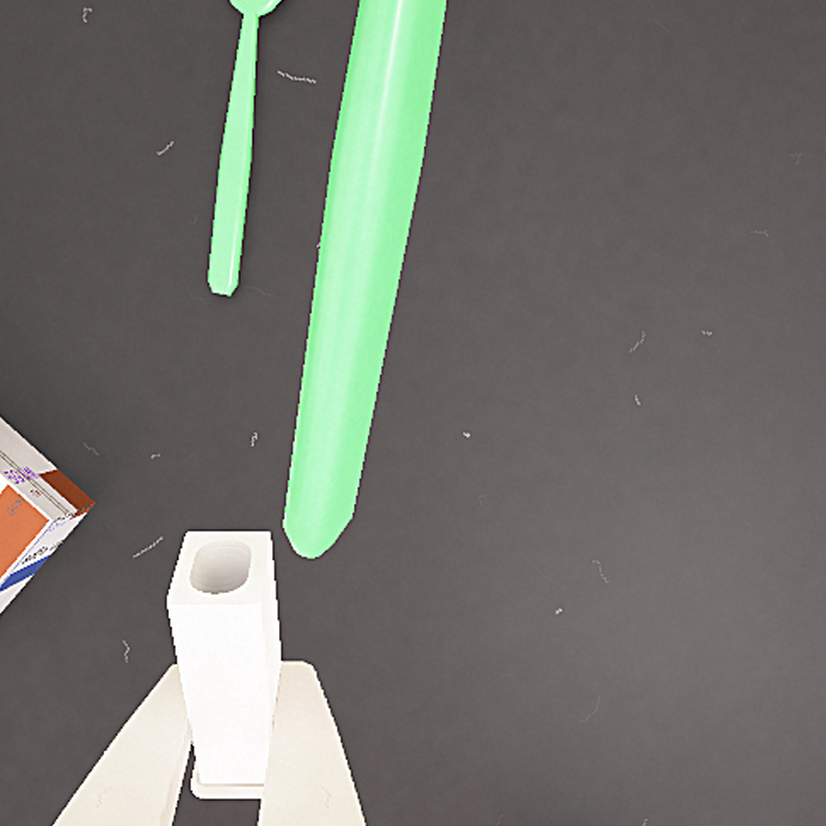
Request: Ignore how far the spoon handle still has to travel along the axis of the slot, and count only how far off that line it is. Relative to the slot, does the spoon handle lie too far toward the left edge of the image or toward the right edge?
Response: It lies too far toward the right edge.
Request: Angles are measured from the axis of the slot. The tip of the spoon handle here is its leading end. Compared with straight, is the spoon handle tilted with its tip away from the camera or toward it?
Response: It's tilted with its tip away from the camera.
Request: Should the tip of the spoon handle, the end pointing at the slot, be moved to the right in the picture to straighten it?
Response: Yes
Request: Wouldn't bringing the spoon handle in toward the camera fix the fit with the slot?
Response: No
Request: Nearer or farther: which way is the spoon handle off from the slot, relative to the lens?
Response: Nearer
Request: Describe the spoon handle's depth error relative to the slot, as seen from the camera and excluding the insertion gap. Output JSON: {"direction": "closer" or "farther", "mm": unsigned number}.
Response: {"direction": "closer", "mm": 4.5}
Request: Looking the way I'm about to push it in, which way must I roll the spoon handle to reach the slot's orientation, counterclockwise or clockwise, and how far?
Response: Counterclockwise, 29°.
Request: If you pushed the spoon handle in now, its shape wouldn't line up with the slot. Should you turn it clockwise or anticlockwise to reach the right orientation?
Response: Turn it anticlockwise.
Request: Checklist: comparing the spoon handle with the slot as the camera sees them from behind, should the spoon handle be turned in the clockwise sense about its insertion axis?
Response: No
